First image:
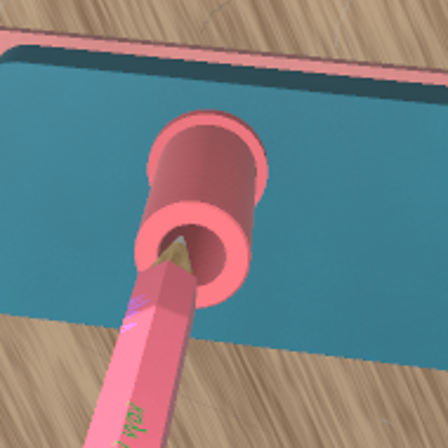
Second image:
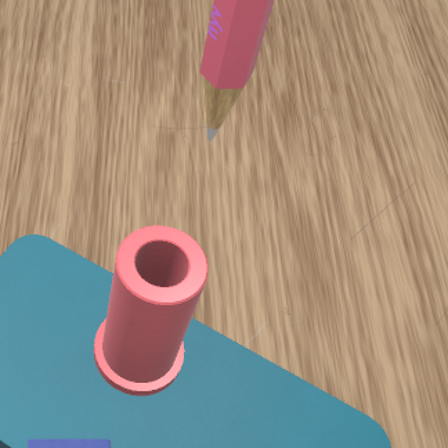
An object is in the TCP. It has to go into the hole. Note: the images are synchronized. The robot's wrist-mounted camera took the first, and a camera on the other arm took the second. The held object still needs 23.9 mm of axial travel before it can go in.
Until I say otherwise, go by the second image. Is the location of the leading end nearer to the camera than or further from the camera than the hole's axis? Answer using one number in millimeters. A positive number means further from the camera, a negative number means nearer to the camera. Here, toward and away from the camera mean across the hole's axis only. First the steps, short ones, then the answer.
The second image: leading end at [209, 139], hole at [162, 262]
The first image: leading end at [180, 238], hole at [191, 256]
Let g be the gap along the axis, d the offset away from the second image's camera, and s the offset to the right in the second image
s ≈ 2.2 mm
In the second image it looks 23.5 mm out along the axis: 0.54 g + 0.84 d - 0.01 s = 23.5
In the first image it looks -2.1 mm out along the axis: 0.4 g - 0.87 d - 0.29 s = -2.1
Solving: g = 23.9 mm, d = 12.7 mm
So: 12.7
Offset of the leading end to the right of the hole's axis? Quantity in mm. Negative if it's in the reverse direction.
2.2
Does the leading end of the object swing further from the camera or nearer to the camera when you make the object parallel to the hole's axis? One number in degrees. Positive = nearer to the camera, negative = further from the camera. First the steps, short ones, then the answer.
If it were straight, the object would be seen about 44° from end-on
It's seen about 42° from end-on
Its tail end leans 44 - 42 = 2° nearer to the camera, so its leading end points further from the camera
So: 2
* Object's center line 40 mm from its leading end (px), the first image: [141, 387]
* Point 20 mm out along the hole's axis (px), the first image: [182, 311]
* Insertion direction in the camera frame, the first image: [0.16, -0.30, 0.94]
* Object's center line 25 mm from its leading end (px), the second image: [237, 26]
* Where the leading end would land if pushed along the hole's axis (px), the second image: [187, 216]
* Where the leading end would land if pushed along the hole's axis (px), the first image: [192, 180]
